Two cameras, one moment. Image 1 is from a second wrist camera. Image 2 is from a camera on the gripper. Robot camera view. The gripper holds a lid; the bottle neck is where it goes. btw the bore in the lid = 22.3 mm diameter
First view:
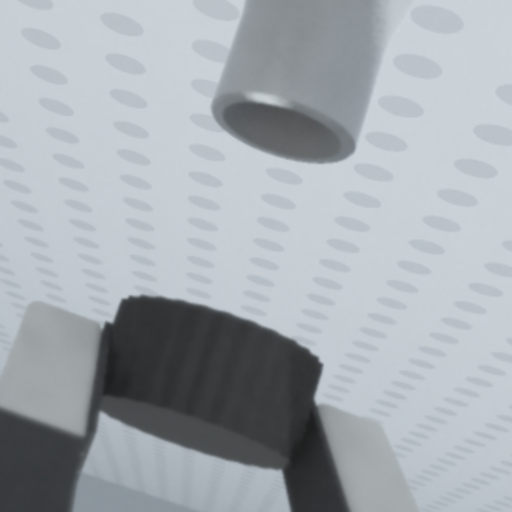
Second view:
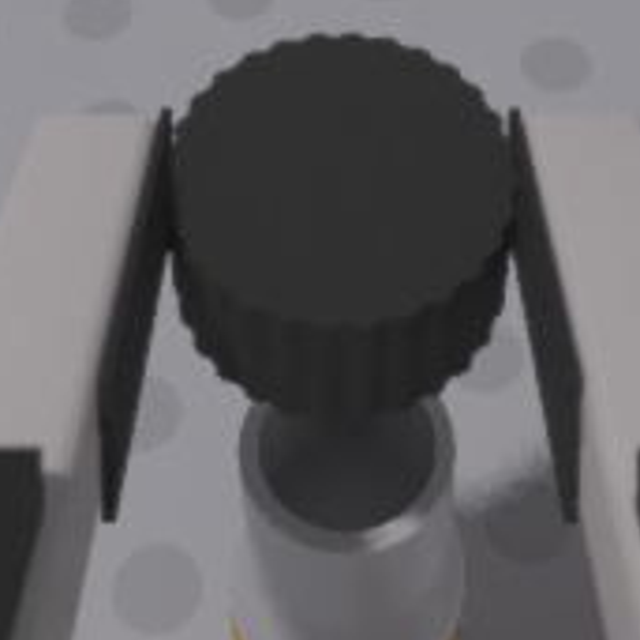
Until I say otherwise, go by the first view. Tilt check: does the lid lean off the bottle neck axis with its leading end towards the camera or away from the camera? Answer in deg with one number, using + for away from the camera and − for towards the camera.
0.0
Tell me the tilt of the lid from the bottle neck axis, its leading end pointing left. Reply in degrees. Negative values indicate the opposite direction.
0.0
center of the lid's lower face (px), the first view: [220, 336]
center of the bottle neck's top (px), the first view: [281, 131]
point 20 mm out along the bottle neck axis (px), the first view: [237, 267]
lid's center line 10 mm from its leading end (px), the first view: [196, 409]
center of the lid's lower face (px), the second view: [340, 266]
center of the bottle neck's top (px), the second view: [347, 444]
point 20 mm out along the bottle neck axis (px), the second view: [347, 327]
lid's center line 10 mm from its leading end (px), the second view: [340, 193]
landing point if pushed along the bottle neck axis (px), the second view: [340, 446]
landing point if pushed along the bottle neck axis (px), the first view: [286, 132]
